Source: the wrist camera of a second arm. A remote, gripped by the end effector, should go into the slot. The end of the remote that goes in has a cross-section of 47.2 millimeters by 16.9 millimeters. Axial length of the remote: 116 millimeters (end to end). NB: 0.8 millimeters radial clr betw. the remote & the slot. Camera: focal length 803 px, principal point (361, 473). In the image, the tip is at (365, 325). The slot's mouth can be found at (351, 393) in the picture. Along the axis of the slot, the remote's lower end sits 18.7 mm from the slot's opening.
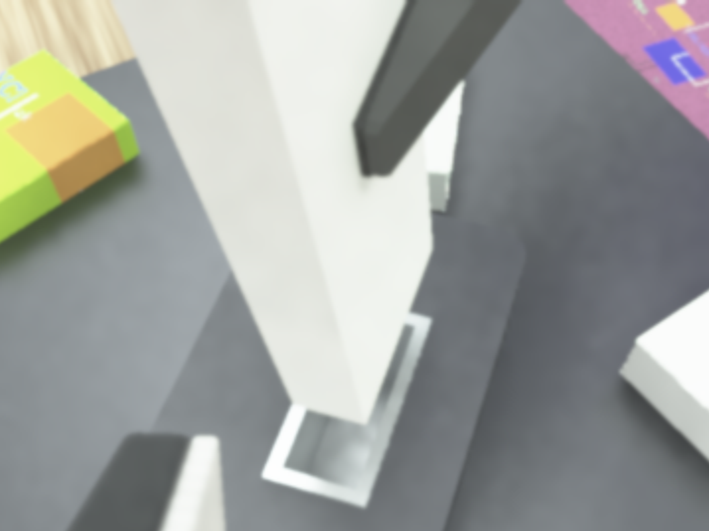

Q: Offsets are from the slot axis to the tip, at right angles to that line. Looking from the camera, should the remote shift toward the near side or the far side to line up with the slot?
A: Near side
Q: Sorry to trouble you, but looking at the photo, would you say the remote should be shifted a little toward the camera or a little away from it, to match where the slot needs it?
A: toward
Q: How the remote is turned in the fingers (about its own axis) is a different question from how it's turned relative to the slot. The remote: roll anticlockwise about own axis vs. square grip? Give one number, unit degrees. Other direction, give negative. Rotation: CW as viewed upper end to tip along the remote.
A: 0
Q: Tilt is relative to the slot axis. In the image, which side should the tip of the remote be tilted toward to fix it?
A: Left
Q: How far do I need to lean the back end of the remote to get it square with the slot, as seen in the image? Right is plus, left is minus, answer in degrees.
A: 6°
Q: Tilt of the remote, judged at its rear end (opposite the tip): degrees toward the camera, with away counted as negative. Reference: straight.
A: 5°
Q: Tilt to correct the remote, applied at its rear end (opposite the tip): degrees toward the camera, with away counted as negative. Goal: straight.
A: -5°
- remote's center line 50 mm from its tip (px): (331, 170)
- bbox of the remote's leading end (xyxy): [297, 236, 429, 423]
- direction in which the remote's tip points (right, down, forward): [0.12, 0.36, 0.93]
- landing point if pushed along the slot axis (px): (365, 370)
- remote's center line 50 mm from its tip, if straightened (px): (363, 150)
